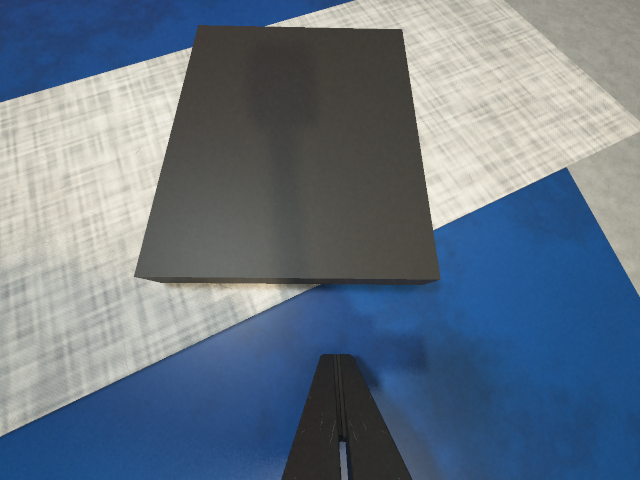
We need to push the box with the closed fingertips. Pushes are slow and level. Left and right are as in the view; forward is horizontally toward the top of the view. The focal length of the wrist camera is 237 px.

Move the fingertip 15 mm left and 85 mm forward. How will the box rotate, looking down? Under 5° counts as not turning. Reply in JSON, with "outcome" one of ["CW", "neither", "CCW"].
{"outcome": "neither"}
